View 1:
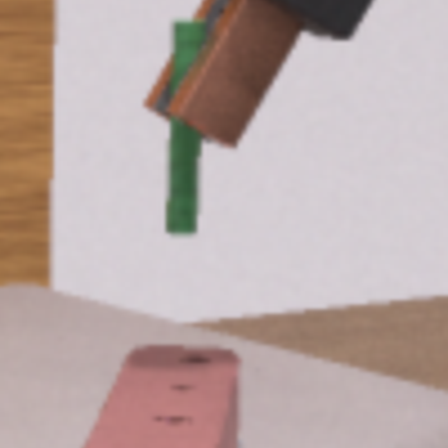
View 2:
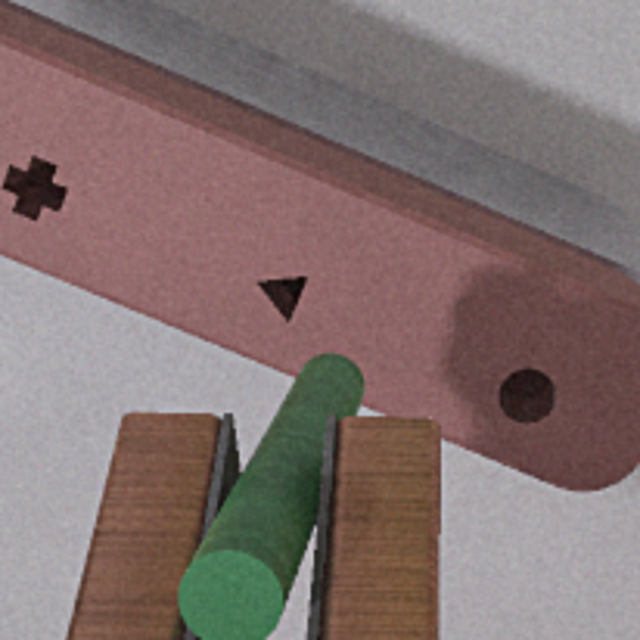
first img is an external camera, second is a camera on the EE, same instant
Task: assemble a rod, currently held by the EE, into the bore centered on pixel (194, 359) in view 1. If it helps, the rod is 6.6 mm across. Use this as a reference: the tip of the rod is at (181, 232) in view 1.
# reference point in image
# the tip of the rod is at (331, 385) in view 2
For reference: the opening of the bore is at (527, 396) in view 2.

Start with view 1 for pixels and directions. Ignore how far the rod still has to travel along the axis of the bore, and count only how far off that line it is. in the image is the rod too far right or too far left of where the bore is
too far left

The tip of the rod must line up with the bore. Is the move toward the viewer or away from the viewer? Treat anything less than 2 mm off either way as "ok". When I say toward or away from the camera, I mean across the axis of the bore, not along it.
away

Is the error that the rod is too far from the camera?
No

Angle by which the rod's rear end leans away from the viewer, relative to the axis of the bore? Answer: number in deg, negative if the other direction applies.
-2
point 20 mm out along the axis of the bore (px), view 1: (197, 269)
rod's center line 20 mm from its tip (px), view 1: (185, 136)
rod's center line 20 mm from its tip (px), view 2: (295, 461)
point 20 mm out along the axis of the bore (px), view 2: (537, 455)
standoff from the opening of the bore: 31.3 mm
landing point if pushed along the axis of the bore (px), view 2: (357, 306)
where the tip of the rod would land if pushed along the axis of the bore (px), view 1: (177, 379)
